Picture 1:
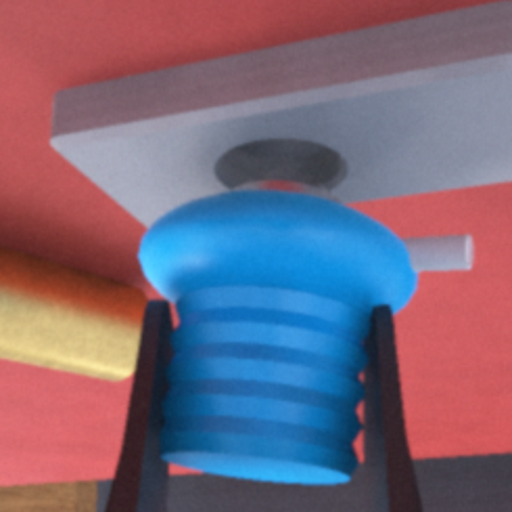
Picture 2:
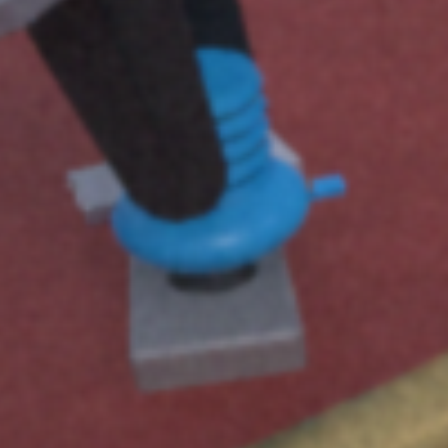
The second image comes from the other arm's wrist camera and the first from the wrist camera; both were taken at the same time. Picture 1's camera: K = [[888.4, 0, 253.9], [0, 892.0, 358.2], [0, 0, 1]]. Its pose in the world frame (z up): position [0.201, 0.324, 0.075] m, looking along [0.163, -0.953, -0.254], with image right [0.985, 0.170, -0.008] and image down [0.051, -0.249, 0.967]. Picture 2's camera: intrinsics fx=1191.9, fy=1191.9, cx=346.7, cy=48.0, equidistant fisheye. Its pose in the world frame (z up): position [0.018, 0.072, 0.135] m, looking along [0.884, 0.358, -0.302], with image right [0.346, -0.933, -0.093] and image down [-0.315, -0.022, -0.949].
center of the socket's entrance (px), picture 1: [281, 171]
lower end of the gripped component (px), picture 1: [287, 182]
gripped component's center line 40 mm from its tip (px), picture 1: [260, 424]
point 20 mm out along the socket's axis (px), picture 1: [281, 289]
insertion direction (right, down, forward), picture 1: [0.01, -0.97, 0.25]
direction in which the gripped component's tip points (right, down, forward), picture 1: [0.11, -0.96, 0.24]
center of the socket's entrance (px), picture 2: [213, 270]
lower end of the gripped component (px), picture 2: [220, 263]
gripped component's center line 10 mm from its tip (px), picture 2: [213, 227]
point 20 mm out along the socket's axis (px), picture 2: [201, 191]
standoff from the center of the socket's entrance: 0.0011 m
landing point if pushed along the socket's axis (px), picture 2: [221, 268]
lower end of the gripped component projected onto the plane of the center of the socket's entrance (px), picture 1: [287, 175]

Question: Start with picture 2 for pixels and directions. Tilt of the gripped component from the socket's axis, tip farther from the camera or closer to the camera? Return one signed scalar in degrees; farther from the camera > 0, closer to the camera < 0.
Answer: 6

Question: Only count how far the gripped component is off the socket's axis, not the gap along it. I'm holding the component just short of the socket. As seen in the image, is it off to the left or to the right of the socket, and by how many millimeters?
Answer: To the right, 1.8 mm

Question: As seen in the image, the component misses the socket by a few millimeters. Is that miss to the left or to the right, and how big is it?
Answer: To the right, 1.8 mm

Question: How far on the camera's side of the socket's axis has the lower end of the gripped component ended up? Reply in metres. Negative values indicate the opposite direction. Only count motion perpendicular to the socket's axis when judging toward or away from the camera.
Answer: -0.0006

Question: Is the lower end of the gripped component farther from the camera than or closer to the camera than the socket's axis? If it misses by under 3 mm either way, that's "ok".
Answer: ok

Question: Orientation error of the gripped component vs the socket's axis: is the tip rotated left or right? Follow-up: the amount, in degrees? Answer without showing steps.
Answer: right, 1°
